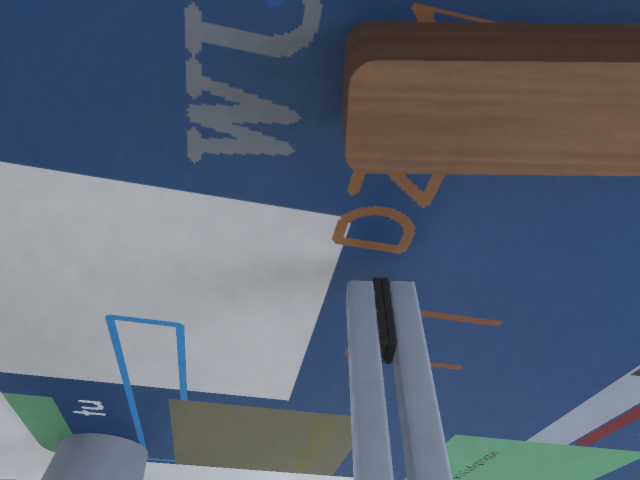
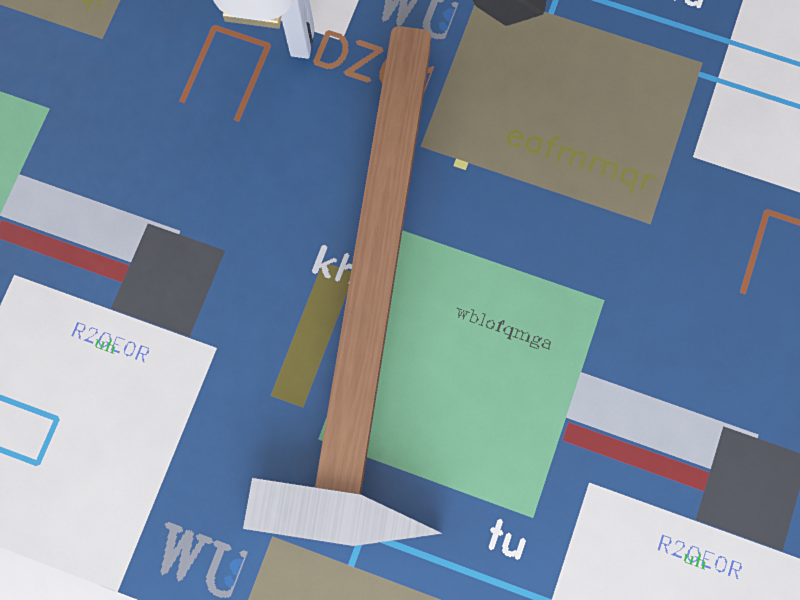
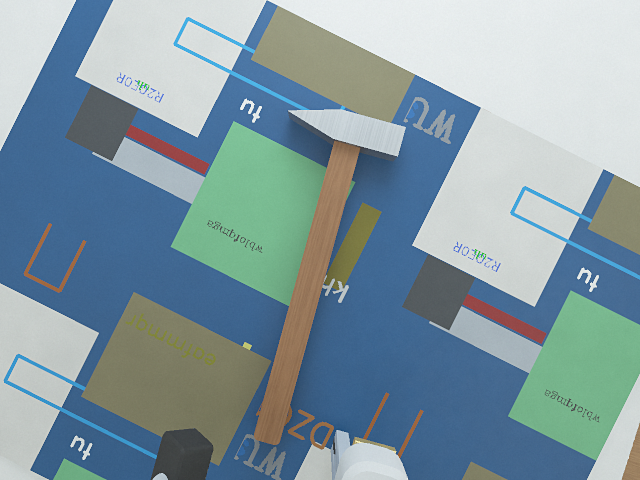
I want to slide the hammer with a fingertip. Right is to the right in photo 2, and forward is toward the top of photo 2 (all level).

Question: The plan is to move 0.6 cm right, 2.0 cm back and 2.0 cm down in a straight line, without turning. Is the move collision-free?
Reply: No
